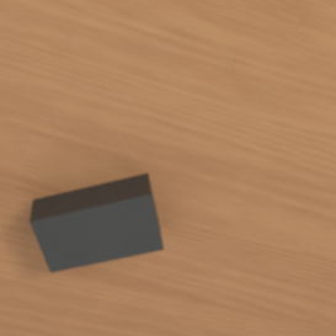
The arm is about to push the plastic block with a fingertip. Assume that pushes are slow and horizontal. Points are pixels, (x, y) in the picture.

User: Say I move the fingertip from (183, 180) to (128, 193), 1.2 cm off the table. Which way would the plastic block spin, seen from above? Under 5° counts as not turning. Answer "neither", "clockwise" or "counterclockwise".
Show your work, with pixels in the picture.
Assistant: In the picture, it goes mostly left.
The center of mass is at (97, 224).
The push's line passes above the center of mass.
Pushing left, above the center of mass, turns it counterclockwise.
Answer: counterclockwise
